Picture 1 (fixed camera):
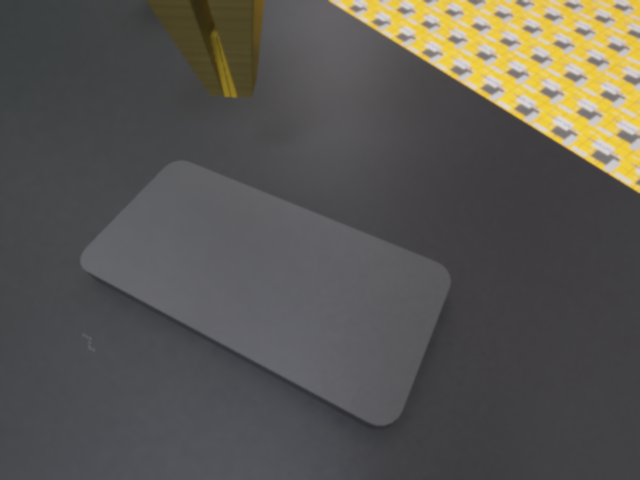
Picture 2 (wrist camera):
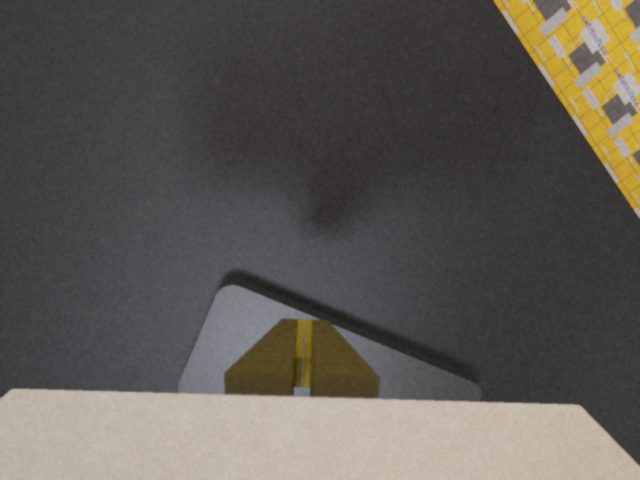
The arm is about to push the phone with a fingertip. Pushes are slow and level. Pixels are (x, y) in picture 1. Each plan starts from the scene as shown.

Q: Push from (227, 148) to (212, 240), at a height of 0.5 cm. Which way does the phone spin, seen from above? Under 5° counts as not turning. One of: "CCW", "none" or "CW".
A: CCW

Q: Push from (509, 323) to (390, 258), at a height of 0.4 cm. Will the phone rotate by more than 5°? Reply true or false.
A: true

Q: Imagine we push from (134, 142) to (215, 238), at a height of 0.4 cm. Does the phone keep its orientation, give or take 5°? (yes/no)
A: yes

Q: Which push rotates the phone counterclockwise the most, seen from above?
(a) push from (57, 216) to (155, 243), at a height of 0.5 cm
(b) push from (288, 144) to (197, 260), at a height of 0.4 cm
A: (b)

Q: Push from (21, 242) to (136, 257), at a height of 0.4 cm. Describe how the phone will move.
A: It slides along with almost no turn.
